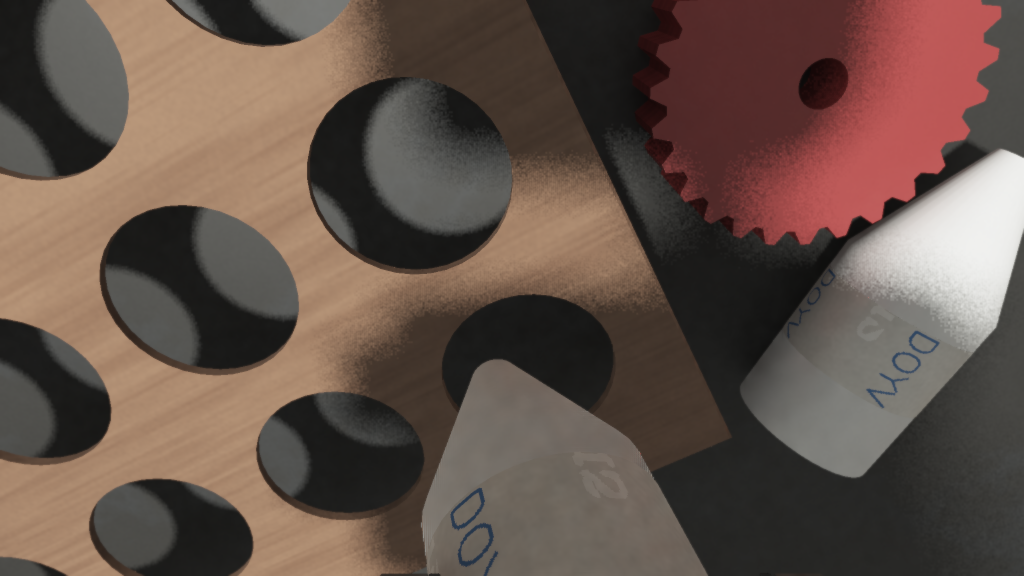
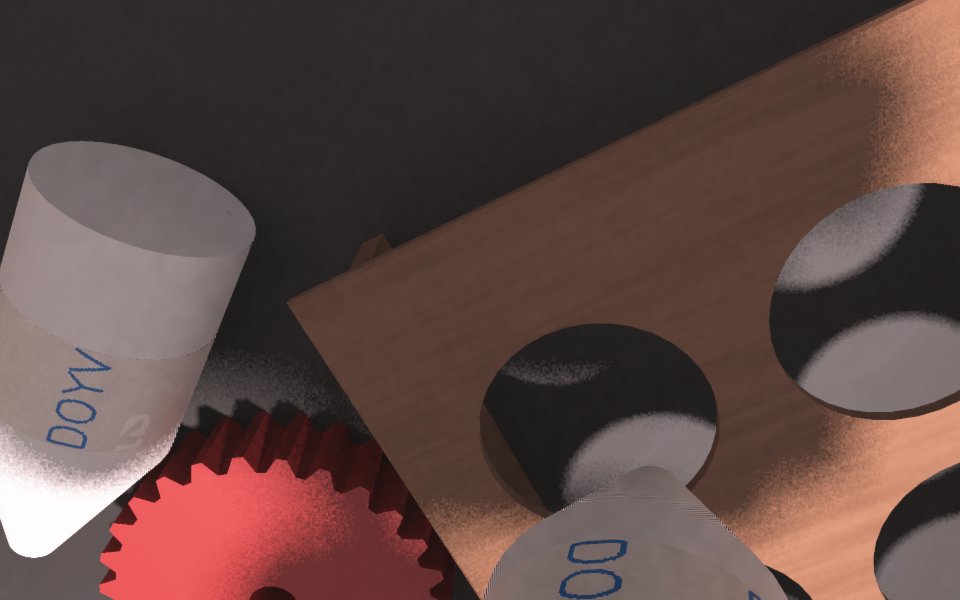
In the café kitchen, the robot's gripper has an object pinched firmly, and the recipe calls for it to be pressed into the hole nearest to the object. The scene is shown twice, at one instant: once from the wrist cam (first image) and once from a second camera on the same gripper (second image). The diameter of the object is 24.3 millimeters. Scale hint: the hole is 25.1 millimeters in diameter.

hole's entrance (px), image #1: [529, 371]
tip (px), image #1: [494, 377]
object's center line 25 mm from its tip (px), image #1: [545, 530]
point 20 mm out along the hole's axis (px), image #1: [542, 468]
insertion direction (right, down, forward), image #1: [-0.05, -0.45, 0.89]
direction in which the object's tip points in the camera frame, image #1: [-0.23, -0.50, 0.83]
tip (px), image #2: [651, 492]
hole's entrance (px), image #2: [598, 431]
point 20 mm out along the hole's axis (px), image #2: [612, 558]
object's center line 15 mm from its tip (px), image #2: [641, 584]
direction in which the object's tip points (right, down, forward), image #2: [0.23, -0.32, 0.92]
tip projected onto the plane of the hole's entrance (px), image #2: [644, 459]
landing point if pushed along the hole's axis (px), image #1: [493, 353]
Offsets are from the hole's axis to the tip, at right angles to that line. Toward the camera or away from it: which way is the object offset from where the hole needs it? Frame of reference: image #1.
Toward
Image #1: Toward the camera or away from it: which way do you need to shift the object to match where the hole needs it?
Away
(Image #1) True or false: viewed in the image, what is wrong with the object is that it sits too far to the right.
False
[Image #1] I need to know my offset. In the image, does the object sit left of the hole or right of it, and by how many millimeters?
Left of it, 4.8 mm
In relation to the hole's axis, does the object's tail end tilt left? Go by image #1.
no
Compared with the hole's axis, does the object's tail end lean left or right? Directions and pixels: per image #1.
right
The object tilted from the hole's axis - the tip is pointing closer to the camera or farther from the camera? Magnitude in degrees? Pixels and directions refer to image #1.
closer, 5°
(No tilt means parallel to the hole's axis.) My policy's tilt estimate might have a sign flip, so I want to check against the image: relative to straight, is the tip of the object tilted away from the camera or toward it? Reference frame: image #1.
The tip is tilted toward the camera.
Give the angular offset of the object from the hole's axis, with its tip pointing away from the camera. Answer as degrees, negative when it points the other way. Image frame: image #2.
6
